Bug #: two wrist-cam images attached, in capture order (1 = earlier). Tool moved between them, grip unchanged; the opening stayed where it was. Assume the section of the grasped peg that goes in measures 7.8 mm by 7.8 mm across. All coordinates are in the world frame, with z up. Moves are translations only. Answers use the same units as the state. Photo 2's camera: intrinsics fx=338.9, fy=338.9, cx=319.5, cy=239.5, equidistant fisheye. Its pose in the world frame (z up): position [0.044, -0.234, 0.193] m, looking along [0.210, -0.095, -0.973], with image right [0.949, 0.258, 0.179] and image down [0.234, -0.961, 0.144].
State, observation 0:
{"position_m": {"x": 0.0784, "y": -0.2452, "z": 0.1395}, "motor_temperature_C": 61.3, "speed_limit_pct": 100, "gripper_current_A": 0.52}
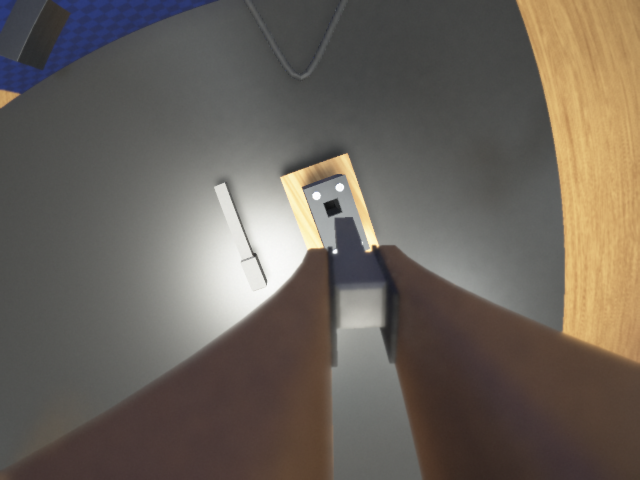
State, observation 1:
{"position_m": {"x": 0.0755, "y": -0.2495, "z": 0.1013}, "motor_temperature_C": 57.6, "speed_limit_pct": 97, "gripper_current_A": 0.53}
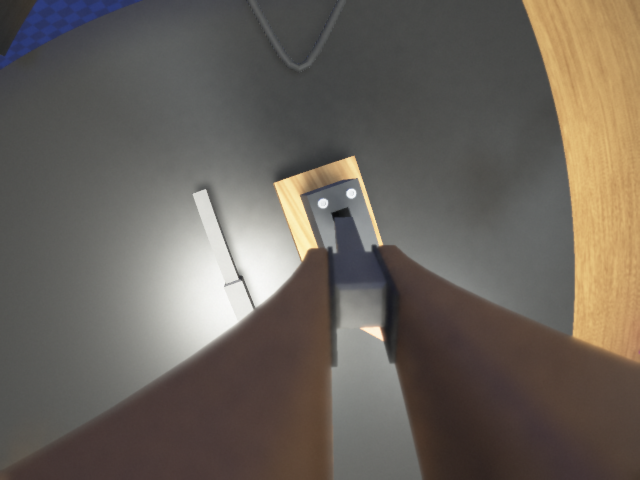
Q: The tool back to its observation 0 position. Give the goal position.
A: {"x": 0.0784, "y": -0.2452, "z": 0.1395}
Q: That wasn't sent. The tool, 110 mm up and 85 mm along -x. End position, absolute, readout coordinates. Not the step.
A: {"x": -0.0095, "y": -0.2495, "z": 0.2113}
